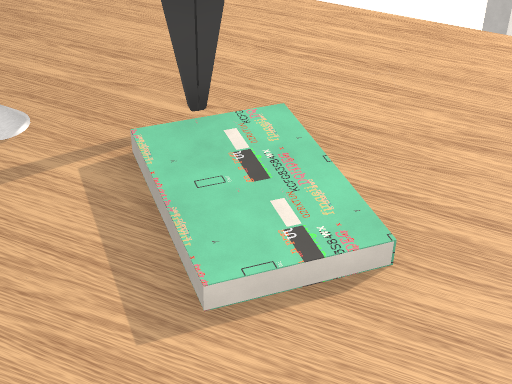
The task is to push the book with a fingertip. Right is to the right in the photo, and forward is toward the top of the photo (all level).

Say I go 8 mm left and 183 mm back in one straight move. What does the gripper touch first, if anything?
The book
